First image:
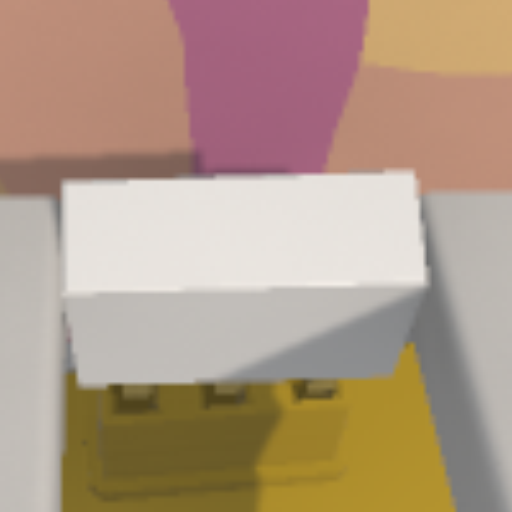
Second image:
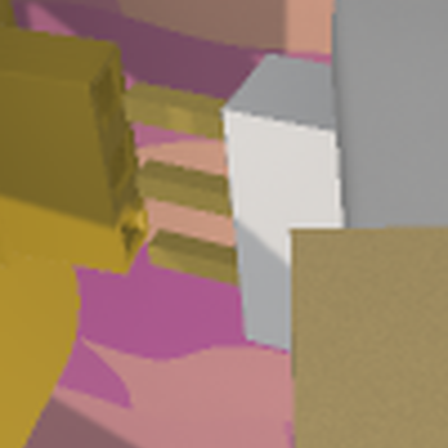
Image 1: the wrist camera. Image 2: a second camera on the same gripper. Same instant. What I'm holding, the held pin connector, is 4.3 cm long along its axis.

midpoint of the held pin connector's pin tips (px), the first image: (228, 380)
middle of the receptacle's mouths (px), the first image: (223, 383)
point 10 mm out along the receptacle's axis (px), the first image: (228, 346)
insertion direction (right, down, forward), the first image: [-0.02, 0.52, 0.85]
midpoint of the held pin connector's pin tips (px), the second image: (143, 177)
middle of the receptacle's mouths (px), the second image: (122, 165)
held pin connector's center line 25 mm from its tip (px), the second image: (317, 217)
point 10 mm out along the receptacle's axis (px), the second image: (192, 177)
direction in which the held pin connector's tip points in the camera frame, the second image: [-0.92, -0.23, 0.31]
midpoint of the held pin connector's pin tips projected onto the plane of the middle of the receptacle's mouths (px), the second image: (118, 173)
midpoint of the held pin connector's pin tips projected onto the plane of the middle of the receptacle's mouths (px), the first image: (226, 392)

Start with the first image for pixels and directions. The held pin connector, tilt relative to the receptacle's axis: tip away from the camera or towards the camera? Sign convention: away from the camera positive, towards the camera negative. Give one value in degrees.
8

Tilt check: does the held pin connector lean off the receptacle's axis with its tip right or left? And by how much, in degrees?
right, 1°

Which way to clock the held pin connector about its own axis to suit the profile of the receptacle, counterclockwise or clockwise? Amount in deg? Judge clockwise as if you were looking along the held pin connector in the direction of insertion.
counterclockwise, 4°

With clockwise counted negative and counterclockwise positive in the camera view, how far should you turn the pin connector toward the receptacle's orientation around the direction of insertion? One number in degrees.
+4°

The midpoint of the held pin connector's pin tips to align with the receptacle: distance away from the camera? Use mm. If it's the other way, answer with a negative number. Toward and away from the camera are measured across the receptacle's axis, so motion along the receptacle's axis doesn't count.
1

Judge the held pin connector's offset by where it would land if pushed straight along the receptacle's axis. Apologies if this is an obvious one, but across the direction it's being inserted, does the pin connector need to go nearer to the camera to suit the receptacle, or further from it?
further

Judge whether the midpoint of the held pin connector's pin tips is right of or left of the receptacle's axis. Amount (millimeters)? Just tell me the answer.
0 mm

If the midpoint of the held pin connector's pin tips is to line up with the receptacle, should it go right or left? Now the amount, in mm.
0 mm
